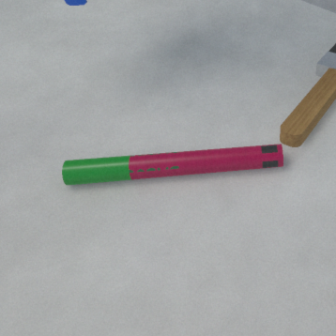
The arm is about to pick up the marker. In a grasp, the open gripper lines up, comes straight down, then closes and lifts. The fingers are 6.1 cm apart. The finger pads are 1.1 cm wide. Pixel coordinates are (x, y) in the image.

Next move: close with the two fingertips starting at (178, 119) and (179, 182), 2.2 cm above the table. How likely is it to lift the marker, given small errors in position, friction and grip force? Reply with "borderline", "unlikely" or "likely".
unlikely
